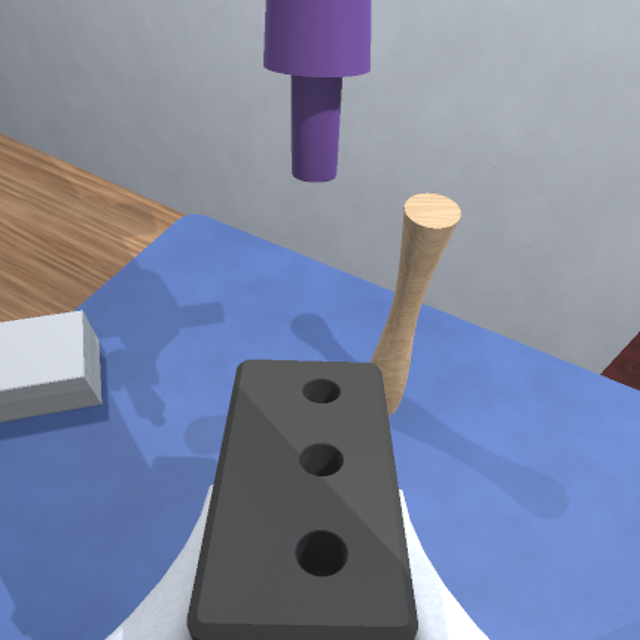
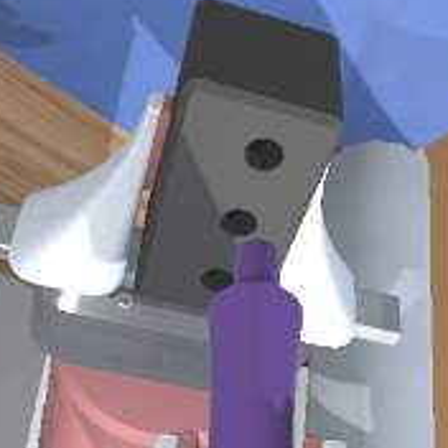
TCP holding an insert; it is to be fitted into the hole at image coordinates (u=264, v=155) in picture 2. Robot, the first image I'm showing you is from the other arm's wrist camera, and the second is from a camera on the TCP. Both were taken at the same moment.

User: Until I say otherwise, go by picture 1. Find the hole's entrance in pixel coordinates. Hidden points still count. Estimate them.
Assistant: (321, 390)
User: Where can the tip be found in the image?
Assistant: (314, 175)
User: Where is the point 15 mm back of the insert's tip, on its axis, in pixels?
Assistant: (317, 49)
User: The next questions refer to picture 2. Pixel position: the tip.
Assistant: (258, 254)
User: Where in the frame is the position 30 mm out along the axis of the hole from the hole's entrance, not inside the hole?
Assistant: (260, 260)
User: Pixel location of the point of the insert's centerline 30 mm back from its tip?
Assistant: (252, 404)
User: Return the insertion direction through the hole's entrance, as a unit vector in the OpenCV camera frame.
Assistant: [0.03, -0.79, 0.61]
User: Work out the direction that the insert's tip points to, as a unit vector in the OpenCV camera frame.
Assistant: [0.03, -0.79, 0.61]
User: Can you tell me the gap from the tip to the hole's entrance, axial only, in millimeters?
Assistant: 37 mm
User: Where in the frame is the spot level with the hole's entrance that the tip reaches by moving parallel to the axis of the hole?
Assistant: (263, 118)
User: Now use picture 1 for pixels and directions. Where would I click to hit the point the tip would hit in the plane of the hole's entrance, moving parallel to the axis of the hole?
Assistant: (309, 366)
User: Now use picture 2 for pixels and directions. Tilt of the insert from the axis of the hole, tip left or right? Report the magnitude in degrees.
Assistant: 0°
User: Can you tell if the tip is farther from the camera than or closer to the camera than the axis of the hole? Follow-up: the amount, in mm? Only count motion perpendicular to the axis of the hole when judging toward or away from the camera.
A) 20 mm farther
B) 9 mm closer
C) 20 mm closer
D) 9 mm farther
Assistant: B
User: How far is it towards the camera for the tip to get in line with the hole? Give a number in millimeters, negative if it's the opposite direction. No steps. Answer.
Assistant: -9
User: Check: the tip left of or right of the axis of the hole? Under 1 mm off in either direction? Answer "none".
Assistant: none
